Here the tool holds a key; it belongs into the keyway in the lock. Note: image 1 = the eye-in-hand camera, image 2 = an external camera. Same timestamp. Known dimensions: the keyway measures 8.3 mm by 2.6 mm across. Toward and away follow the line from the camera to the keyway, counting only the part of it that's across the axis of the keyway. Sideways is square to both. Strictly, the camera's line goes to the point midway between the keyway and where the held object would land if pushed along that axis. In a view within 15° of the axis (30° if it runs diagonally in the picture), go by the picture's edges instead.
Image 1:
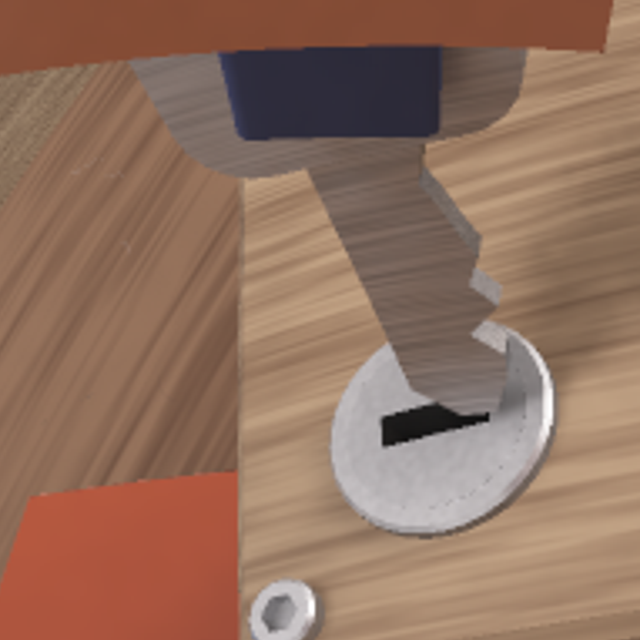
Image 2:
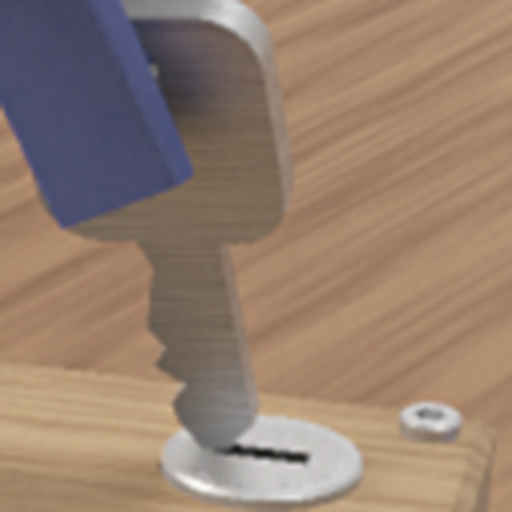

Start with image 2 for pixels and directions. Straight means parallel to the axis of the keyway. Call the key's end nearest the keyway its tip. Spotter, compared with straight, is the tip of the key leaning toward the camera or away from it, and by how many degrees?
Away from the camera, 18°
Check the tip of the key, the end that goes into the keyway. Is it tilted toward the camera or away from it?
Away from it
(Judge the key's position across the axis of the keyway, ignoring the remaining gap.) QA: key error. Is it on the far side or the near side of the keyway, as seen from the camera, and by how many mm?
Far side, 1 mm
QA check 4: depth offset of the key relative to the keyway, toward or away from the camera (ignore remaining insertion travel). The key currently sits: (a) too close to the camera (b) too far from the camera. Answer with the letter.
b
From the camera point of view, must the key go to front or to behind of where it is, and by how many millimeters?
To front, 1 mm
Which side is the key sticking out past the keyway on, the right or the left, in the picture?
left
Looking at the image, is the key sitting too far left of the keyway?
Yes
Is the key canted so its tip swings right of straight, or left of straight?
Right
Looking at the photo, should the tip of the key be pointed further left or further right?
It should be pointed further left.
